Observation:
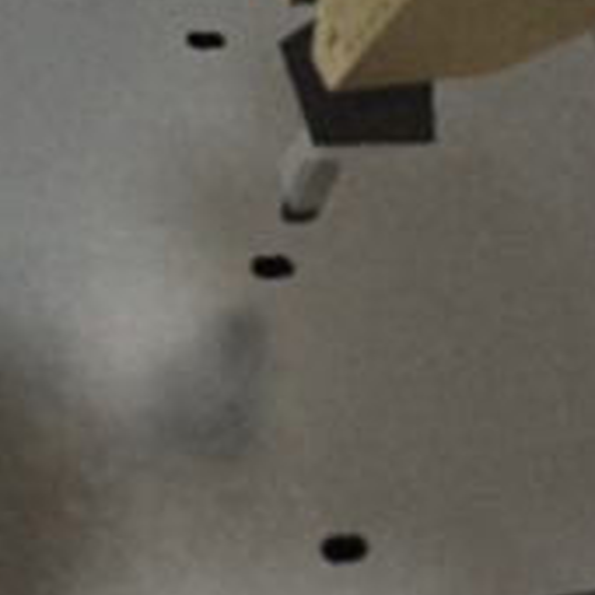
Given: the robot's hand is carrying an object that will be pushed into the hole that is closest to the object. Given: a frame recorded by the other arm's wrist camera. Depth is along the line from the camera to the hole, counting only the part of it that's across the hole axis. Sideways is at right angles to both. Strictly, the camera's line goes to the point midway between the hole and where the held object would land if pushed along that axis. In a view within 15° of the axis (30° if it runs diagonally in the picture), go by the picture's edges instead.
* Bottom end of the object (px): (297, 215)
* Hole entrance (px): (272, 267)
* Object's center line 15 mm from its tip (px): (338, 130)
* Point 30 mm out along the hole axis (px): (351, 102)
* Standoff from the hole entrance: 10.8 mm
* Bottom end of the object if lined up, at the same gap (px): (298, 213)
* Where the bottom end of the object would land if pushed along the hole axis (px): (271, 268)
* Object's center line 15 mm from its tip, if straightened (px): (338, 130)
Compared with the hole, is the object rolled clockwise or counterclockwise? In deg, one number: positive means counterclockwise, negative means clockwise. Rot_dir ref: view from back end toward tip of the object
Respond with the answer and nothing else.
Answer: 0
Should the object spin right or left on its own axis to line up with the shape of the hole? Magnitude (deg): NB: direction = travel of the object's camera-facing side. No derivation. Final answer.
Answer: 0°
